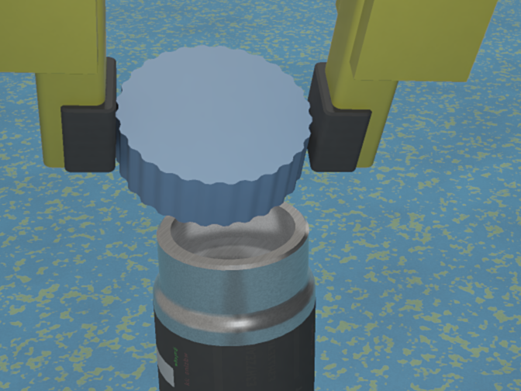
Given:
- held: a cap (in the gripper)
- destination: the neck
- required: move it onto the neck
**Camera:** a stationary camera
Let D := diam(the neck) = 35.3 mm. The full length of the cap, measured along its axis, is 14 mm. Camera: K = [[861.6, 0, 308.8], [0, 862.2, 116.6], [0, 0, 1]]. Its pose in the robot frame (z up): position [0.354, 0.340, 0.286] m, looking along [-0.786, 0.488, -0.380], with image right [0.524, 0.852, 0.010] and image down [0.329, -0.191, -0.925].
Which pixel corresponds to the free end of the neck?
(233, 226)
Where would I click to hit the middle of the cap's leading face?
(211, 152)
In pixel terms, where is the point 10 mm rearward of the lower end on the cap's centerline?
(214, 121)
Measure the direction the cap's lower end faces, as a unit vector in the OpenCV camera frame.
[-0.15, 0.70, 0.70]
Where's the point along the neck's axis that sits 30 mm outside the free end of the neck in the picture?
(230, 106)
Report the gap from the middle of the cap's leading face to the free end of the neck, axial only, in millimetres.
19.1 mm
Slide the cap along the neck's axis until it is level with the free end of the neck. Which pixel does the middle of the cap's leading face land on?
(213, 227)
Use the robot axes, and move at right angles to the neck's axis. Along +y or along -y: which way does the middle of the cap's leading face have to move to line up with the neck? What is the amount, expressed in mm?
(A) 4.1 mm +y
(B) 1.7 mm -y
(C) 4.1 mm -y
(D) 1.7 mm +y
A
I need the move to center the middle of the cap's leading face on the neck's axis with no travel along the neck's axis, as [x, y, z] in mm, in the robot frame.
[1.9, 4.1, 0.0]
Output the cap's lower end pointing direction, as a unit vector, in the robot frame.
[-0.40, 0.08, -0.91]
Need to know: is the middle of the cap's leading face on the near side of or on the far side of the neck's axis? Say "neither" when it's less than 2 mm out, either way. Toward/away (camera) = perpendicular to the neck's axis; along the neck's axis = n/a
neither
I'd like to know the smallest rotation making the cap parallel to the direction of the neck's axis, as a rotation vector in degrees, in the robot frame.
[-5, -24, 0]
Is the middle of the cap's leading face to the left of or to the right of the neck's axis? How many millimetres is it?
left, 4.5 mm
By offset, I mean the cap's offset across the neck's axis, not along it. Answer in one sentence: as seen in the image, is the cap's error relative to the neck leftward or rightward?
Its error is leftward.
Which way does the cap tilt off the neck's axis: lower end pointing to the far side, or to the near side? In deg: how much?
far side, 23.3 degrees
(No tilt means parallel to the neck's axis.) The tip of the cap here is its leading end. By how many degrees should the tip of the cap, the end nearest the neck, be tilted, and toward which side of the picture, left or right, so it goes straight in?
5.8° to the right
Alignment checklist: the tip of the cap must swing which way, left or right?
right
